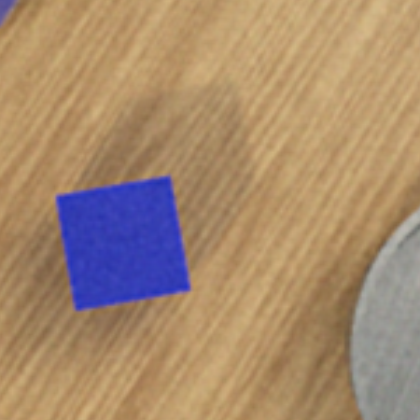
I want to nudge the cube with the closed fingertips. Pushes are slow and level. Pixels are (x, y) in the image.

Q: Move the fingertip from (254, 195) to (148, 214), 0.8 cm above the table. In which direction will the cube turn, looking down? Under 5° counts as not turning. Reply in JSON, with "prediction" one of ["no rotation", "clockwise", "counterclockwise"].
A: {"prediction": "counterclockwise"}

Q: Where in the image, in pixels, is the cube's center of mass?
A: (122, 245)

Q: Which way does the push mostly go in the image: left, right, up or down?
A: left
